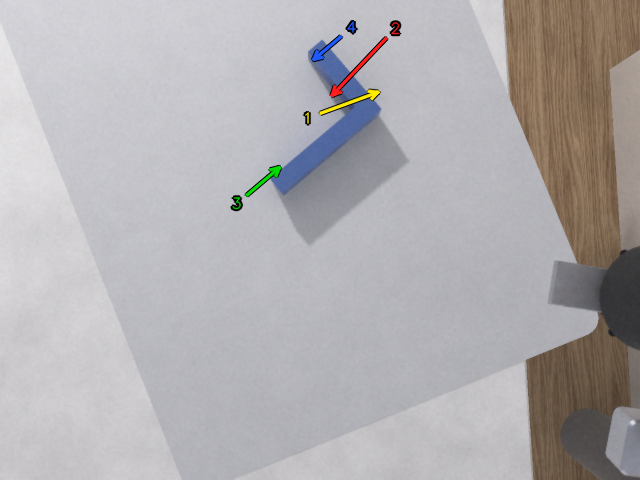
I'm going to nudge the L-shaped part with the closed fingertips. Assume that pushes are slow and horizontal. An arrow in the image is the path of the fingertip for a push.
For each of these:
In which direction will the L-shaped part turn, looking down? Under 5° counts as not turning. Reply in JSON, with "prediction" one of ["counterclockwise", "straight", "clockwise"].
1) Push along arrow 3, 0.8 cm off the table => {"prediction": "straight"}
